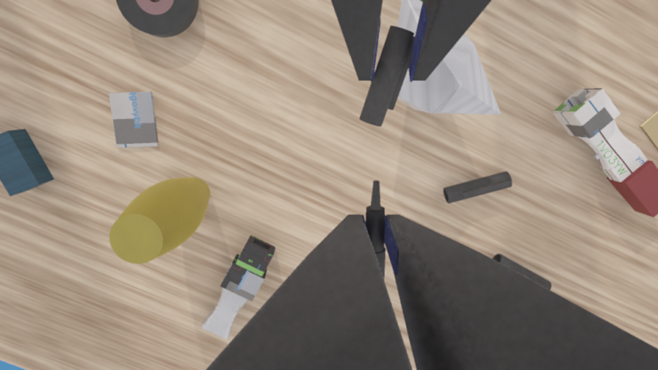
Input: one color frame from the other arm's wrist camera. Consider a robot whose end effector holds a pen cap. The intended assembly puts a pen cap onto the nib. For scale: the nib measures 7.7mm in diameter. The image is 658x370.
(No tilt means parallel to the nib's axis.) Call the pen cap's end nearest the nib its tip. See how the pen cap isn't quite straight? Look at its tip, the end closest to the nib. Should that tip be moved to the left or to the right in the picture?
Right

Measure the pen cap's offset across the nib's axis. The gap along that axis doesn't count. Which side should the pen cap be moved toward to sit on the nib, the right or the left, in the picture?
right

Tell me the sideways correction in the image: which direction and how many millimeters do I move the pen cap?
Right, 3.1 mm

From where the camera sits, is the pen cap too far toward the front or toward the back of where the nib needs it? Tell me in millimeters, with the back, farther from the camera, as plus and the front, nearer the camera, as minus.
+35.5 mm

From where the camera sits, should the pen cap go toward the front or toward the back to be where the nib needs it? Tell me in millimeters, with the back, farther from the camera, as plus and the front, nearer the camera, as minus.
-35.5 mm

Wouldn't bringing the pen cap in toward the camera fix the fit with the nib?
Yes
